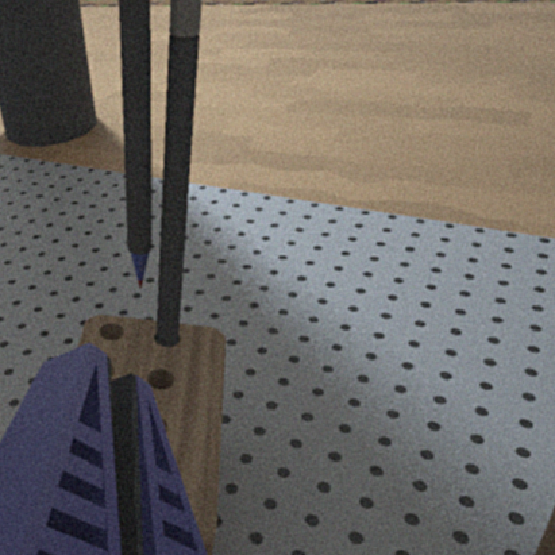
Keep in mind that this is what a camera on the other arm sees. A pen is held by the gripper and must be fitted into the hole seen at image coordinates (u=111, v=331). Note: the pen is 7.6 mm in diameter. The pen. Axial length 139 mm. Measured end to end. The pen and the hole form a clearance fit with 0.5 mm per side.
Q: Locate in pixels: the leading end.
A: [140, 287]
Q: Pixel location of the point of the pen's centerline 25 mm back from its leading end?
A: [139, 224]
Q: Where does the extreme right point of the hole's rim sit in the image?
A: [124, 331]
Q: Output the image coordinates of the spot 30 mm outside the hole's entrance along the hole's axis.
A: [111, 259]
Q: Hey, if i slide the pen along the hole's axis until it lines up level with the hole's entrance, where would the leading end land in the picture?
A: [139, 333]
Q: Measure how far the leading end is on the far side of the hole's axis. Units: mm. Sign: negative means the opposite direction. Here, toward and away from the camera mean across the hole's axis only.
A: -1
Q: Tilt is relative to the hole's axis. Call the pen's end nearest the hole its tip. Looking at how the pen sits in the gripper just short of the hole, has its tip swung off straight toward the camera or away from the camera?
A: Its tip has swung 3° away from the camera.
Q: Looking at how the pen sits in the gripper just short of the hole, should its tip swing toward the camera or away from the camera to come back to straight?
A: Its tip should swing 3° toward the camera.
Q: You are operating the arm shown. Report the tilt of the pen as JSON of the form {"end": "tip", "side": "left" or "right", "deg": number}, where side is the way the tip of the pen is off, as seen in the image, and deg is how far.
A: {"end": "tip", "side": "right", "deg": 2}
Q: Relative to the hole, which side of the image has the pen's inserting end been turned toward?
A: Right
